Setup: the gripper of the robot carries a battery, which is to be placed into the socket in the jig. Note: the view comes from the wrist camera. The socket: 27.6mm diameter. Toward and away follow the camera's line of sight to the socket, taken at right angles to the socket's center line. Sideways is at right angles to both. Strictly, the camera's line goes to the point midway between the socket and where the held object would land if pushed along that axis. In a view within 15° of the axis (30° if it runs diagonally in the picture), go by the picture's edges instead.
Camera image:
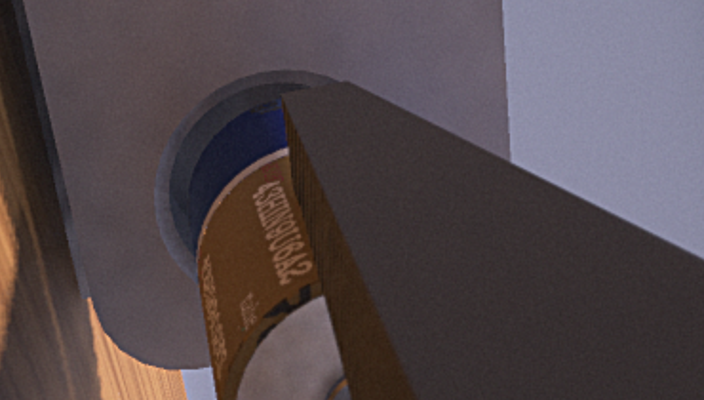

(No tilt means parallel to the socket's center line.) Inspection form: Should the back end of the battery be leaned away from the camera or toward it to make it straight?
The back end should be leaned 2° toward the camera.
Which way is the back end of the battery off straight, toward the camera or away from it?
Away from the camera, by 2°.
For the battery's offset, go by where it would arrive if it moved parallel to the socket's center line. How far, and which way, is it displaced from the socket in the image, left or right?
1.4 mm right
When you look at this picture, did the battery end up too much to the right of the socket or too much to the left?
right
